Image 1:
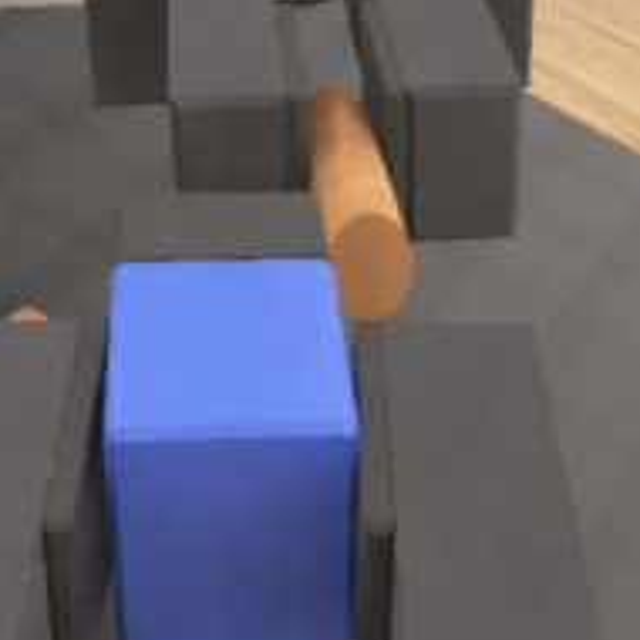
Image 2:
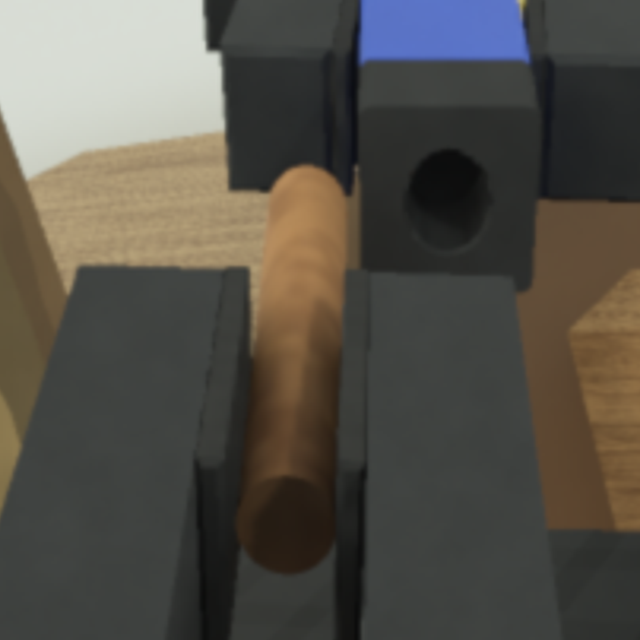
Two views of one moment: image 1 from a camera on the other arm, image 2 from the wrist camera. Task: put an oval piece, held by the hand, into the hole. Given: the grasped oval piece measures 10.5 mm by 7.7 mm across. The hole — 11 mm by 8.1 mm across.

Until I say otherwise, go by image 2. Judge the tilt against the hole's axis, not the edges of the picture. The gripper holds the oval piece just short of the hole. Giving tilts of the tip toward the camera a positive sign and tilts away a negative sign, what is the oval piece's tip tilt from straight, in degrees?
+7°
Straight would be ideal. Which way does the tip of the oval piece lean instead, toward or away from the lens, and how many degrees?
Toward the lens, 7°
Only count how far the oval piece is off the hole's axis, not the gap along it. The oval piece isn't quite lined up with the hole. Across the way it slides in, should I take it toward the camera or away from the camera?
away
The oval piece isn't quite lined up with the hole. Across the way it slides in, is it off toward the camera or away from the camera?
toward
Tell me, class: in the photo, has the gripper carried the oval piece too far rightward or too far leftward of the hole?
It has carried it too far leftward.
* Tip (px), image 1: (371, 267)
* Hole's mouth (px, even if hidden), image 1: (221, 299)
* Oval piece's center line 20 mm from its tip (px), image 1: (352, 197)
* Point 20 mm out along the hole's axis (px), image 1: (215, 202)
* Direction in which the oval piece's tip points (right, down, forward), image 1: [0.09, 0.45, -0.89]
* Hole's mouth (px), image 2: (448, 203)
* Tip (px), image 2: (307, 213)
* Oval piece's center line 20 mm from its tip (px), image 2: (299, 340)
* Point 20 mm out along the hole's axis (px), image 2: (455, 304)
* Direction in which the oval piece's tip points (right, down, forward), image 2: [-0.02, -0.64, 0.76]
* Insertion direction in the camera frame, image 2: [-0.03, -0.55, 0.83]
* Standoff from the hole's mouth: 3.9 mm
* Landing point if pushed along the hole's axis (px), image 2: (309, 195)
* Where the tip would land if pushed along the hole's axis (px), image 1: (375, 287)
